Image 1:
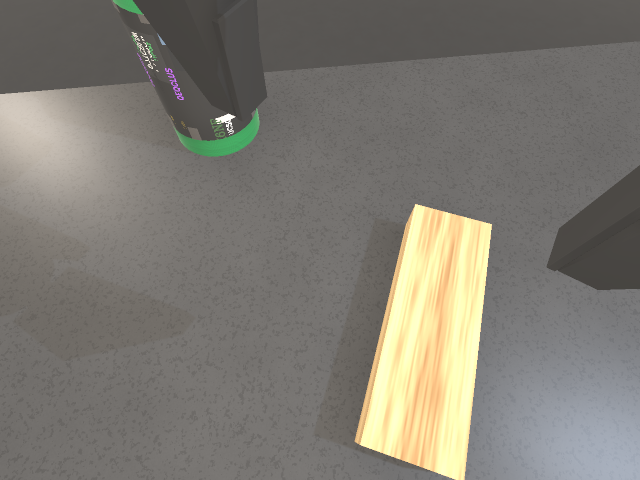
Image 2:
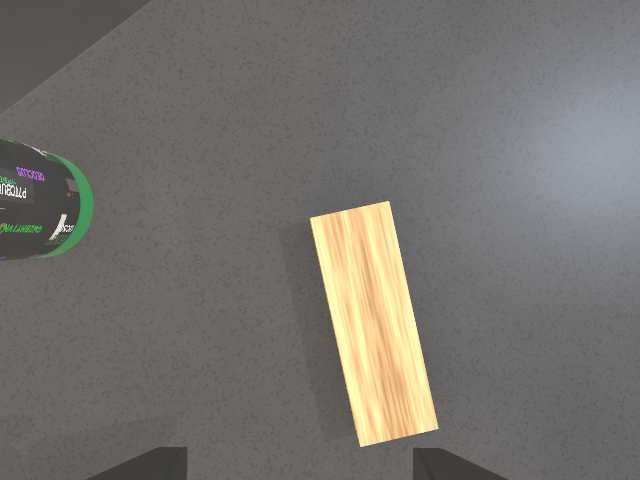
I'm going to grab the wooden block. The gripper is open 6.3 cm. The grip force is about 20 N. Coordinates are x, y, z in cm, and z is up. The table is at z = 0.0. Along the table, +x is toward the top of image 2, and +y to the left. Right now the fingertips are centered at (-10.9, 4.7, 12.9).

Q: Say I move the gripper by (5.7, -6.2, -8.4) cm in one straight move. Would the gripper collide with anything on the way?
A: No
